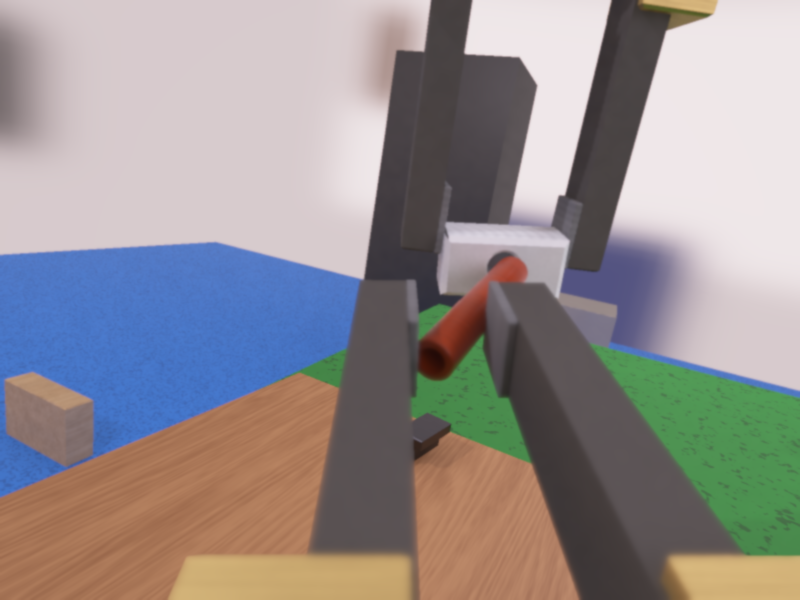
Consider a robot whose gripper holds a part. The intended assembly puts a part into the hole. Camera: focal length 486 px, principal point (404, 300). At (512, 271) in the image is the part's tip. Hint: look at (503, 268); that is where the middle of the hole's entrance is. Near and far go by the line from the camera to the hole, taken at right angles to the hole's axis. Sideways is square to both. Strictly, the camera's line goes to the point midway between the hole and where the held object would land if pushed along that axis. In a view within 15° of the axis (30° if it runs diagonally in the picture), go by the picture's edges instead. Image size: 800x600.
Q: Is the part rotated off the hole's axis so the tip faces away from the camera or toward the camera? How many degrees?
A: away, 16°
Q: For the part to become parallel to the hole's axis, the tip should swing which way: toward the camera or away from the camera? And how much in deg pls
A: toward, 16°
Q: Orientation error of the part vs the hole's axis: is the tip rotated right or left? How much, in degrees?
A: right, 23°
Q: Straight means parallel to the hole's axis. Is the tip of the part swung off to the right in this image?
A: Yes.
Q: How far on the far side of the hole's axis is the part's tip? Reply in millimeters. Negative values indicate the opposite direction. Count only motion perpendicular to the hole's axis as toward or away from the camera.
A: 1.5
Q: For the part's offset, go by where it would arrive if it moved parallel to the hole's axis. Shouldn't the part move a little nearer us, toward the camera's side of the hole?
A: Yes
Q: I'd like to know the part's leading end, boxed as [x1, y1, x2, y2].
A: [496, 256, 527, 286]
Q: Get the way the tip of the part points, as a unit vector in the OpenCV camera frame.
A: [0.46, -0.36, 0.81]
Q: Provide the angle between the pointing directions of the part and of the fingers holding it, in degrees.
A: 28°
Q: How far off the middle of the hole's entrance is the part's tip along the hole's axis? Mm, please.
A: 3.0 mm
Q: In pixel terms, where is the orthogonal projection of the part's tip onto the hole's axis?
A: (504, 271)
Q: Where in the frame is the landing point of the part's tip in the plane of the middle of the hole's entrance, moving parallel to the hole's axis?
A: (510, 268)
